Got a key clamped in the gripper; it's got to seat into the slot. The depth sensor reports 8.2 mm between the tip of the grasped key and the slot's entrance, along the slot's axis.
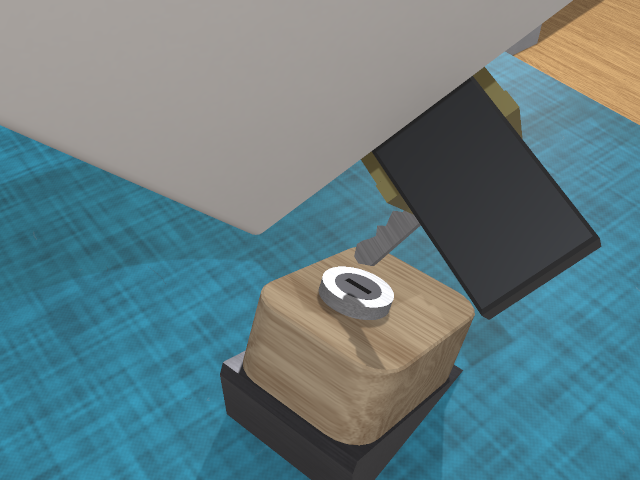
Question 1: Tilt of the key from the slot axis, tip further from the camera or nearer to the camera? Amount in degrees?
3.9° further
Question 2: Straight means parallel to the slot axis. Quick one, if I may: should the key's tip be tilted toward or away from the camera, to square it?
Toward
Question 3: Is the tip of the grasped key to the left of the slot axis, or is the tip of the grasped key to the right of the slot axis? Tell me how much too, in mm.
2.5 mm left
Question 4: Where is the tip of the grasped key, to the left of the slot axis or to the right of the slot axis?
left
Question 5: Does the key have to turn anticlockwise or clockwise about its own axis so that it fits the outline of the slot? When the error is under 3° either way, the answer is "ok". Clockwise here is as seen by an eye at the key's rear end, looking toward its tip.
anticlockwise
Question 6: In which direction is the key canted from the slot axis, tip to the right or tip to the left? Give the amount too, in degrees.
26.7° left
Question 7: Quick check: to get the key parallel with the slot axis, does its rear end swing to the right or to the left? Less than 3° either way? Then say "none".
left
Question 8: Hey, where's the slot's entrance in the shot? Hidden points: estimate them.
[358, 286]
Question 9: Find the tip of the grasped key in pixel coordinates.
[358, 259]
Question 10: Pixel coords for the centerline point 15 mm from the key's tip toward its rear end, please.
[393, 228]
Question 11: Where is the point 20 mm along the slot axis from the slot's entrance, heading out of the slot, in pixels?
[377, 228]
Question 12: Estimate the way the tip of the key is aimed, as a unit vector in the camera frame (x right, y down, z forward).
[-0.64, 0.60, 0.47]
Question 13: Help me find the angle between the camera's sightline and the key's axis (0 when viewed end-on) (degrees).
63.2
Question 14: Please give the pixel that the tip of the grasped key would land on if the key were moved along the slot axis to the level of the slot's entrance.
[350, 282]
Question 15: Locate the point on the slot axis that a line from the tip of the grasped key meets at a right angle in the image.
[366, 263]
